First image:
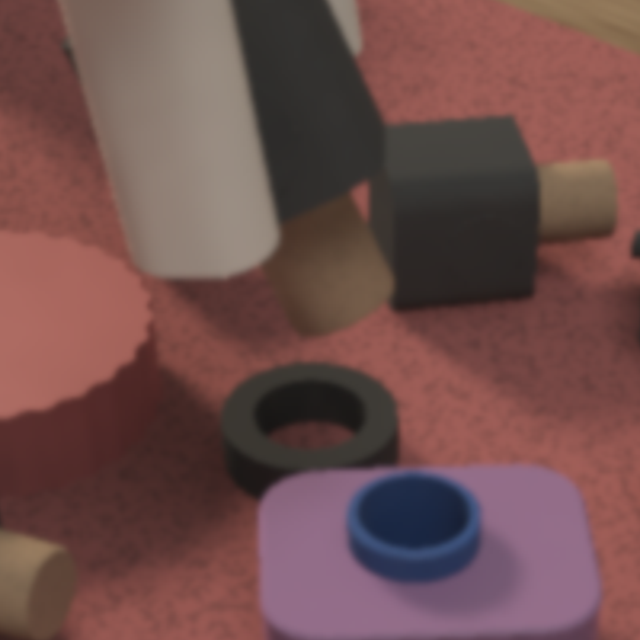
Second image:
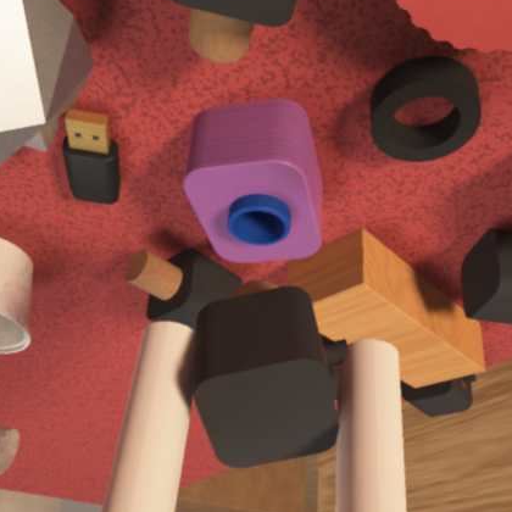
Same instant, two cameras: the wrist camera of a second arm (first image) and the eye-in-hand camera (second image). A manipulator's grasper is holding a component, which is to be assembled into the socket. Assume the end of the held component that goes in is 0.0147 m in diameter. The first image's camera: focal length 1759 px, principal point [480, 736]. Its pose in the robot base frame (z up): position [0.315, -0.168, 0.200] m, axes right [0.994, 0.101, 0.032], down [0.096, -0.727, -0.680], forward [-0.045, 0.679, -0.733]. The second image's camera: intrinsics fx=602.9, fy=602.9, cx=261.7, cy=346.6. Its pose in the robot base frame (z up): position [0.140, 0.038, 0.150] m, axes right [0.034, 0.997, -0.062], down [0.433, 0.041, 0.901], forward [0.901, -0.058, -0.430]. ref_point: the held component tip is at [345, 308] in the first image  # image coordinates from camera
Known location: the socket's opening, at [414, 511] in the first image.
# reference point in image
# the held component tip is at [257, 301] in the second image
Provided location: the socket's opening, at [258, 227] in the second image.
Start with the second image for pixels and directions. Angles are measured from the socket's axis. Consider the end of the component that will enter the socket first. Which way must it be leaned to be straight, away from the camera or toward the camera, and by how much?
Toward the camera, 27°

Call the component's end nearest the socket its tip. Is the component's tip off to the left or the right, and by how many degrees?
The left, 6°

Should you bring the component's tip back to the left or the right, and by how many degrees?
The right, 6°

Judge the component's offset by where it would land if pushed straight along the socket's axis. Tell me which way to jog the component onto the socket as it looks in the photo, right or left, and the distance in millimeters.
Left, 1 millimeter

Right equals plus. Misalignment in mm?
1 mm

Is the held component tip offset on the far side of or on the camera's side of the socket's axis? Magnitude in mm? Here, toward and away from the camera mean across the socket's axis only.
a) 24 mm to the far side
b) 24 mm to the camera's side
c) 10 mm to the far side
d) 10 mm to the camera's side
d

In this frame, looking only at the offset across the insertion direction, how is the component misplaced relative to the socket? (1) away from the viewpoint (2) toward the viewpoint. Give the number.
2

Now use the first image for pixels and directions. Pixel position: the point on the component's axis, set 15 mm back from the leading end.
[292, 205]

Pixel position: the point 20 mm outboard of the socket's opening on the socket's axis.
[415, 397]

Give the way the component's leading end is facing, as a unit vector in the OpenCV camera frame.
[0.40, 0.74, 0.54]

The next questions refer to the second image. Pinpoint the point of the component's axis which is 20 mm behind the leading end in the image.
[262, 346]

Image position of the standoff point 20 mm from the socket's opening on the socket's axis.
[254, 283]

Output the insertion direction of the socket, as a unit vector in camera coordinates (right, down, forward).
[0.06, -0.90, 0.43]

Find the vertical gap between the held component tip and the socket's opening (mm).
32

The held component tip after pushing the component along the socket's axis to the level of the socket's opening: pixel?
[264, 208]

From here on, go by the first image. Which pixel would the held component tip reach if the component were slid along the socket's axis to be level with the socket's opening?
[350, 496]

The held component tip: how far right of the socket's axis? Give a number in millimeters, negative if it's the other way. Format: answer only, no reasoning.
-9
